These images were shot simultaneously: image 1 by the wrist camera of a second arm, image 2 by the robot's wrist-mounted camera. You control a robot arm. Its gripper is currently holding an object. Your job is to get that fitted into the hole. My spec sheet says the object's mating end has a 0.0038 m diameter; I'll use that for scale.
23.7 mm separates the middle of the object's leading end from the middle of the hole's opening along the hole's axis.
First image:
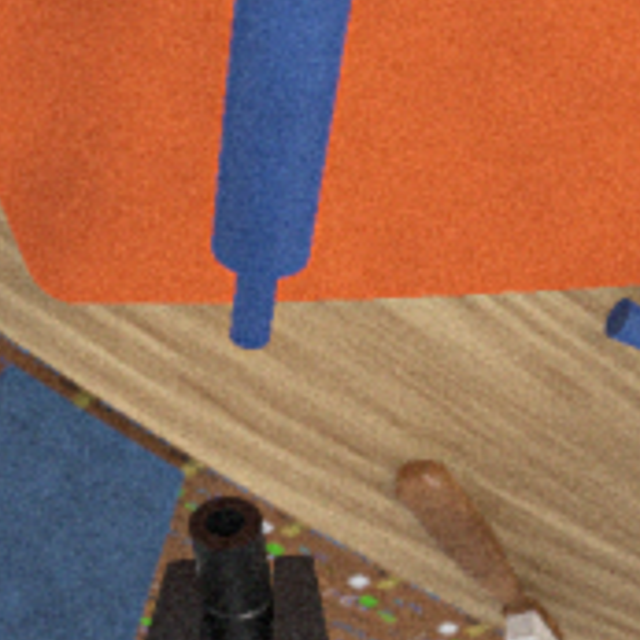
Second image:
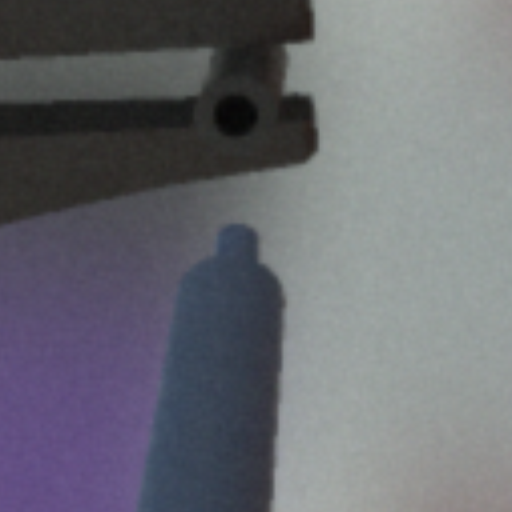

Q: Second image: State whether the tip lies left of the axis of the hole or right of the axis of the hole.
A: right
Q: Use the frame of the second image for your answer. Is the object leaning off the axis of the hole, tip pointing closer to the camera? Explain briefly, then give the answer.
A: Tip at [237, 242]
30 mm back along its center line: [213, 437]
If it were straight, that would be at [212, 366]
The difference has a component of 72.0 px farther from the camera
At about 12.99 px/mm, that's 72.0 / 12.99 = 5.5 mm
Its tail end leans asin(5.5 / 30) = 11° that way, so its tip points closer to the camera
So: yes
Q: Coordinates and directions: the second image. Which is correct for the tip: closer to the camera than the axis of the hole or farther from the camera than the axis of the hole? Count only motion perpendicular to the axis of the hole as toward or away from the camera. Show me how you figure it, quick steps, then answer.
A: The second image: tip at [237, 242], hole at [235, 115]
The first image: tip at [249, 337], hole at [225, 522]
Let g be the gap along the axis, d the offset away from the second image's camera, and s the offset to the right in the second image
s ≈ 2.6 mm
In the second image it looks 10.2 mm out along the axis: 0.25 g + 0.97 d - 0.02 s = 10.2
In the first image it looks 16.6 mm out along the axis: 0.68 g - 0.3 d + 0.67 s = 16.6
Solving: g = 23.8 mm, d = 4.4 mm
So: farther
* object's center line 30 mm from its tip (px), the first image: [286, 46]
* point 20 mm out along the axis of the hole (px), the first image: [200, 379]
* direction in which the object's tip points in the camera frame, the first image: [-0.15, 0.90, 0.40]
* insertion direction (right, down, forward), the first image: [0.04, 0.91, 0.41]
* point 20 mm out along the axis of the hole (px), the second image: [221, 174]
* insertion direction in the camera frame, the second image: [0.01, -0.25, 0.97]
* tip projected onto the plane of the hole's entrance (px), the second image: [253, 166]
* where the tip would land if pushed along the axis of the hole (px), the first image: [272, 510]
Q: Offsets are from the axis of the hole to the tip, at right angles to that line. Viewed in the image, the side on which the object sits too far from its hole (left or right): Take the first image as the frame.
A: Right
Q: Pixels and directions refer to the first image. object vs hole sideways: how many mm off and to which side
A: 5.1 mm, right
